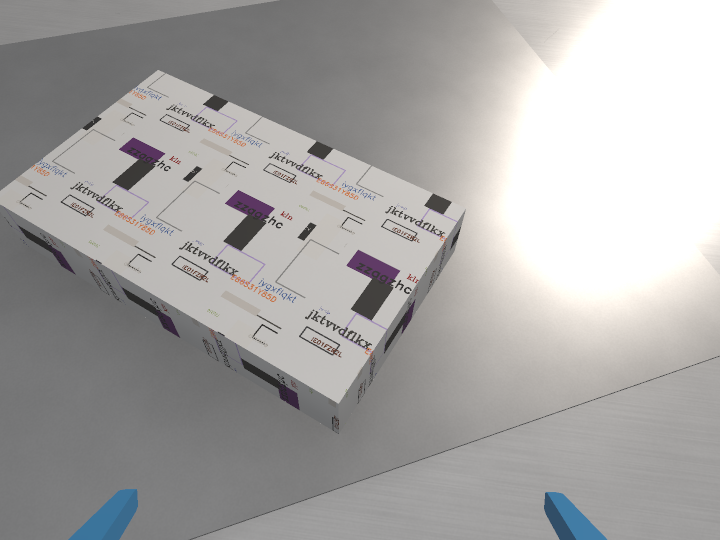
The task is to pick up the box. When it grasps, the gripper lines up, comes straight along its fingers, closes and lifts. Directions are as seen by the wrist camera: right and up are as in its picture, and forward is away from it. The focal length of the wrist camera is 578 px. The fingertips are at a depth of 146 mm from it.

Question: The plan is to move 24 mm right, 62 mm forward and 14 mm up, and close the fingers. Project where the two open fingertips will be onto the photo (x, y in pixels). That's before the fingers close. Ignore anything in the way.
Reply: [271, 391] and [557, 394]

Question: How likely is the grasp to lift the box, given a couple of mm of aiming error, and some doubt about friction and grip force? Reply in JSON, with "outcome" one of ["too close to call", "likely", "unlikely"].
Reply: {"outcome": "unlikely"}

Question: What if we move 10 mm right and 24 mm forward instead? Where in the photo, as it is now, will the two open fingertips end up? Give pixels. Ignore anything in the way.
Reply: [205, 464] and [553, 467]

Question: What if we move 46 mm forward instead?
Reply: [191, 442] and [500, 445]
